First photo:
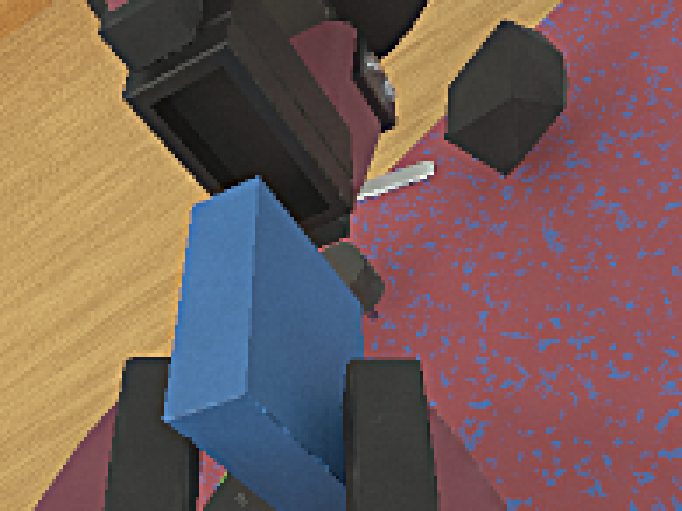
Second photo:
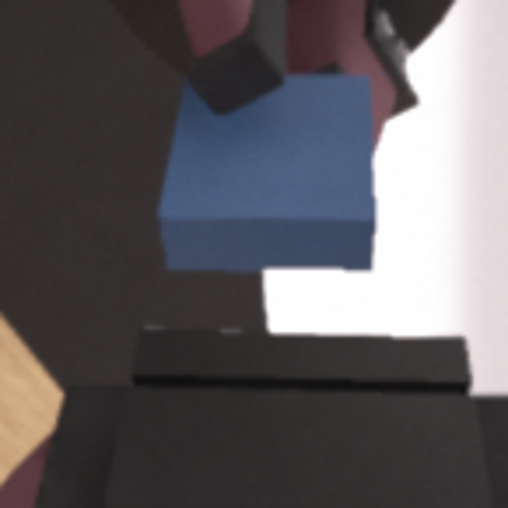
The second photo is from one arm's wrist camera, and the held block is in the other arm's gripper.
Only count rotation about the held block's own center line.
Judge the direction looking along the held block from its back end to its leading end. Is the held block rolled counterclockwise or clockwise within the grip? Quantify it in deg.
counterclockwise, 31 degrees

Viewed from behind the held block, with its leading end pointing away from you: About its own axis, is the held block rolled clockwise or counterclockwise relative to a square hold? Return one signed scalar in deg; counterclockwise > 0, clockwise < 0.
31

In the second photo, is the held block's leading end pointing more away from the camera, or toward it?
toward
